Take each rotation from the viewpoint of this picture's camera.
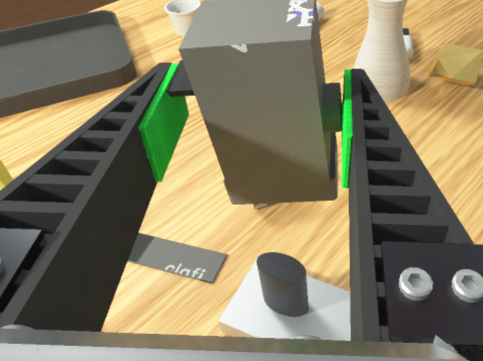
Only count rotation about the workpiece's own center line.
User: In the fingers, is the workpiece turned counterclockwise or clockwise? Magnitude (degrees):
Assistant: 0°
